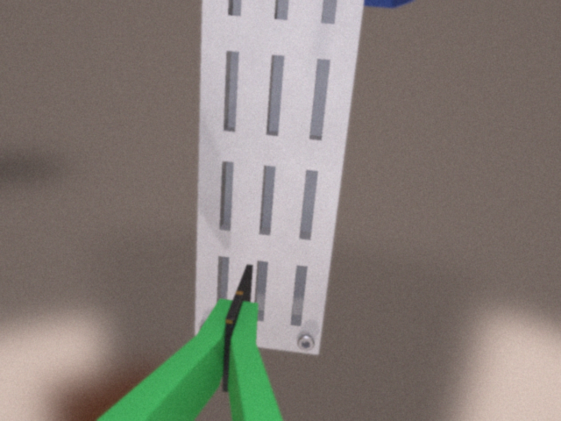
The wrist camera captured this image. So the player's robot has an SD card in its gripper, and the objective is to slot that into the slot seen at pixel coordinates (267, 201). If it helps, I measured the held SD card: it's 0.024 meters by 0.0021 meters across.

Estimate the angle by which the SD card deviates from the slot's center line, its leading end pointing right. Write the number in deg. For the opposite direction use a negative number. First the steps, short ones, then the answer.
Leading end at (248, 296)
30 mm back along its center line: (228, 352)
If it were straight, that would be at (230, 351)
The difference has a component of 1.0 px left
At about 3.65 px/mm, that's 1.0 / 3.65 = 0.3 mm
Its back end leans asin(0.3 / 30) = 1° that way, so its leading end points right
Final answer: 1
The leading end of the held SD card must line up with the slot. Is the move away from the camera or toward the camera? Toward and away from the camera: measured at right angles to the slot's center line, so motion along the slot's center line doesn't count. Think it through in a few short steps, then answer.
Leading end at (248, 296), slot at (267, 201)
Gap along the axis ≈ 21.9 mm
Pushed straight in, it lands at (257, 267)
Its miss has a component of 65.2 px away from the camera
Scale that way ≈ 2.51 px/mm
Offset = 65.2 / 2.51 = 26.0 mm
Final answer: toward
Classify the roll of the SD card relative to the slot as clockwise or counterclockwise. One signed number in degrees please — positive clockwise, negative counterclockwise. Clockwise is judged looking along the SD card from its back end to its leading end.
0
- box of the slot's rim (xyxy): [259, 165, 275, 235]
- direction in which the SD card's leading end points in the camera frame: [0.11, -0.34, 0.93]
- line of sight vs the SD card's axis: 32 degrees
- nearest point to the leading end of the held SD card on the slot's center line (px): (258, 223)
